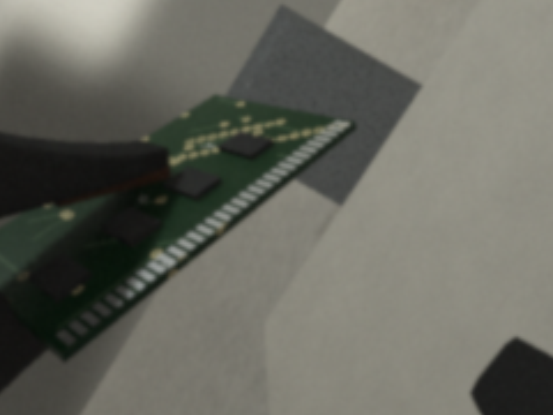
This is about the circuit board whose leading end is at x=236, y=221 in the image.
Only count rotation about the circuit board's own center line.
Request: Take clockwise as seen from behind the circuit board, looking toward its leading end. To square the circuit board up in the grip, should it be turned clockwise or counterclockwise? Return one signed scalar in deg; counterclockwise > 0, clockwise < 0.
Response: +19

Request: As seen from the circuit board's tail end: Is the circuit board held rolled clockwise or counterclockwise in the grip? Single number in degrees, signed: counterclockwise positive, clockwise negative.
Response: -19

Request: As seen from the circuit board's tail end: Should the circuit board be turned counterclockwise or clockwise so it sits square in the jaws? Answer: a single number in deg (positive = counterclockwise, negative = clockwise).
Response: +19
